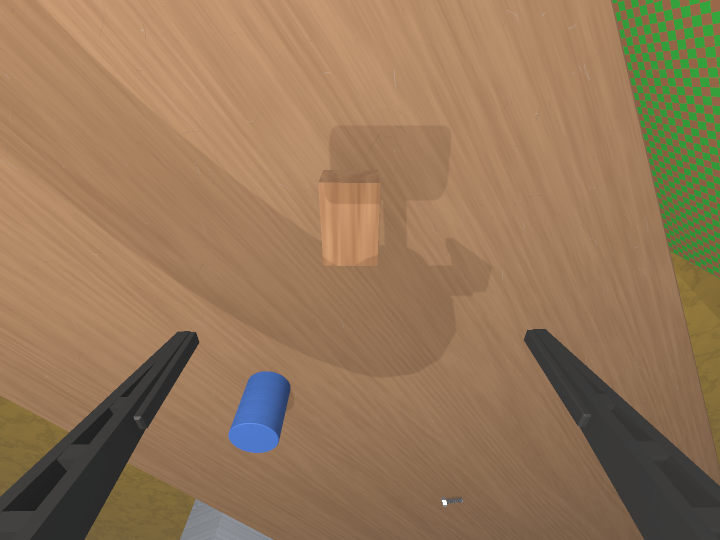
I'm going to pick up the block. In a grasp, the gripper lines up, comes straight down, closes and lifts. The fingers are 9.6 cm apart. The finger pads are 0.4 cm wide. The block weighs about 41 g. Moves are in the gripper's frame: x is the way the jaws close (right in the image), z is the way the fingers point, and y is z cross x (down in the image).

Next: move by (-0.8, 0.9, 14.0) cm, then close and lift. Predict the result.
It's held firmly, and lifts cleanly.

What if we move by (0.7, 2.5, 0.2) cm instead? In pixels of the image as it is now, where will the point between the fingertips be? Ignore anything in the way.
(381, 387)

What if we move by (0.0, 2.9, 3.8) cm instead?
(361, 326)

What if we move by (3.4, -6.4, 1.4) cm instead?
(508, 81)

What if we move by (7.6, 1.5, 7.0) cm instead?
(511, 262)

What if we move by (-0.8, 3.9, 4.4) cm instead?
(343, 334)

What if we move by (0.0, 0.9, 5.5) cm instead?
(360, 268)

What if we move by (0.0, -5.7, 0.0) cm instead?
(359, 123)

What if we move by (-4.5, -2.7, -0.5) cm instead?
(173, 267)
